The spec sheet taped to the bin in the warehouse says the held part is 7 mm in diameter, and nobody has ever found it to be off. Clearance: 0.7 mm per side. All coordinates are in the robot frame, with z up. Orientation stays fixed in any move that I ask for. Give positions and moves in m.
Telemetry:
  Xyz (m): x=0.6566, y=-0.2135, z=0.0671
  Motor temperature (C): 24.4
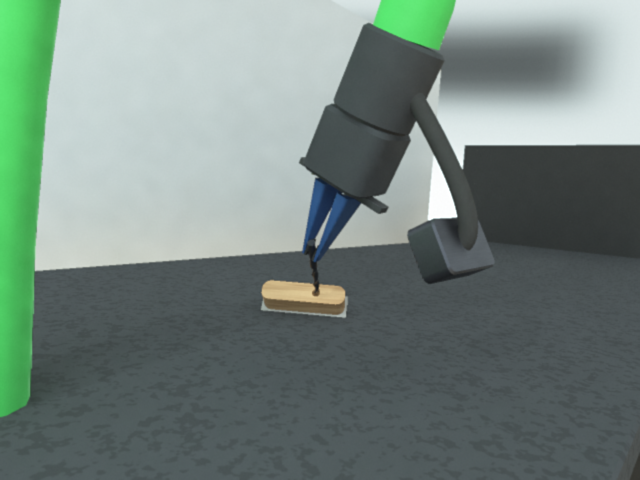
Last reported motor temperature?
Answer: 24.4 C
